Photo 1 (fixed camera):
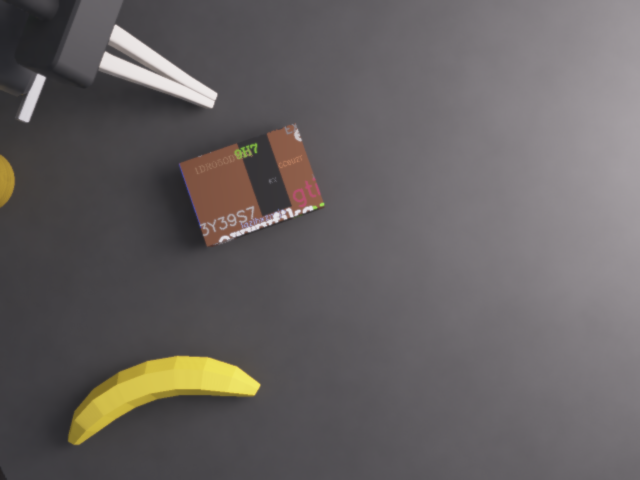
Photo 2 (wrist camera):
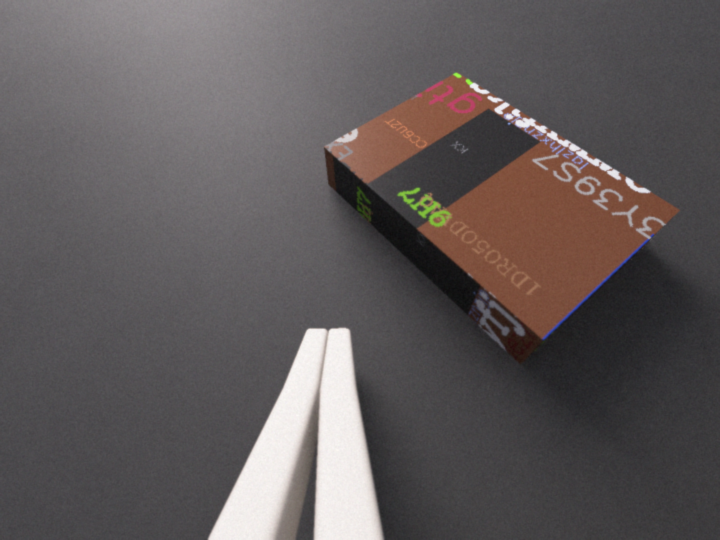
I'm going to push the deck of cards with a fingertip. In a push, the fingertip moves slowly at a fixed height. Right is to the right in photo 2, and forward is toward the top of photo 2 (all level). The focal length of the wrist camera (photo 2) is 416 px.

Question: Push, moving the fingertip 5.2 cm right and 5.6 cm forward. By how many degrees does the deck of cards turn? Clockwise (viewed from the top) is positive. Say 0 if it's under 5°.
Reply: 0

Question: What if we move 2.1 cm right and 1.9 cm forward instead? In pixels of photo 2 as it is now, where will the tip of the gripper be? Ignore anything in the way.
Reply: (403, 286)
